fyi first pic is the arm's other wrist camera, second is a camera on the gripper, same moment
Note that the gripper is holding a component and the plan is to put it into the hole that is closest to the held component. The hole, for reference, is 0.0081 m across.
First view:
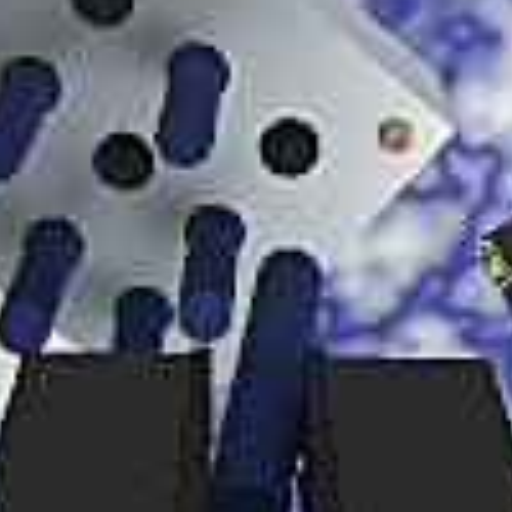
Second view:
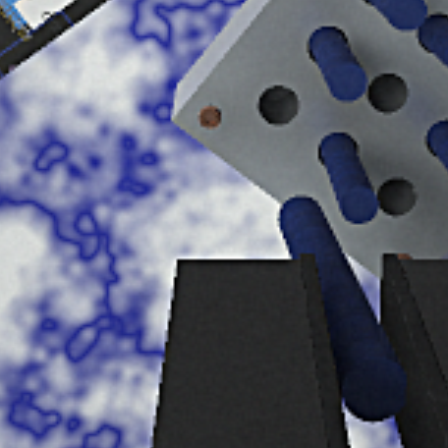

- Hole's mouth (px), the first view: [289, 148]
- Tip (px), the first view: [289, 277]
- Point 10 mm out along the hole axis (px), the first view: [289, 172]
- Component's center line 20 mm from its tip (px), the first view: [273, 367]
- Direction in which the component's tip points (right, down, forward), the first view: [0.09, -0.45, 0.89]
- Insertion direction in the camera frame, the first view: [0.02, -0.42, 0.91]
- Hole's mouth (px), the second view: [278, 105]
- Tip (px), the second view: [300, 217]
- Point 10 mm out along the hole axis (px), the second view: [282, 120]
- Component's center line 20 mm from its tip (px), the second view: [326, 276]
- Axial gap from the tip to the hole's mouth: 50.3 mm
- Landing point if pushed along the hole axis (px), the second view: [278, 117]
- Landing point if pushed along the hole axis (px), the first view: [291, 130]
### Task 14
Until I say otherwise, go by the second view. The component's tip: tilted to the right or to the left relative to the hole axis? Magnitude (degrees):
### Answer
Left, 4°
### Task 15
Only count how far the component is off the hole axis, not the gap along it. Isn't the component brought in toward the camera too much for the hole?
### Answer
No
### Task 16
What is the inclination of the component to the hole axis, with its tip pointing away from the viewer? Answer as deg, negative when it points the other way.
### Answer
1
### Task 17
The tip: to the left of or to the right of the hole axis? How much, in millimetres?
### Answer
Left, 0.6 mm
